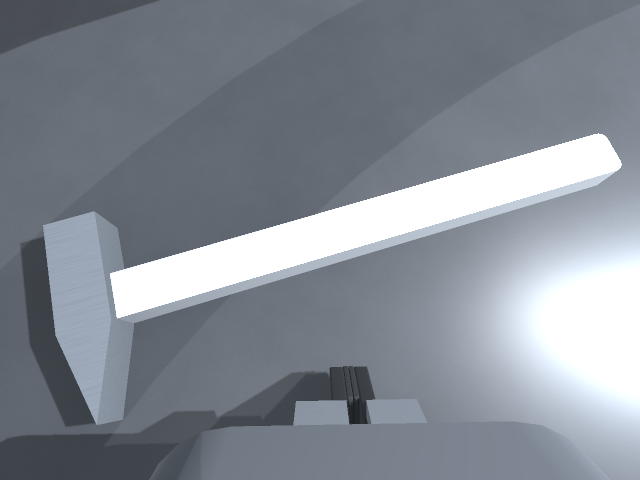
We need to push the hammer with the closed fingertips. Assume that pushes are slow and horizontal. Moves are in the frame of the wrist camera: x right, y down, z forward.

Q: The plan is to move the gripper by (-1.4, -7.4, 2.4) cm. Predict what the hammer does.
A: It slides, and turns counterclockwise by about 20° (seen from above).
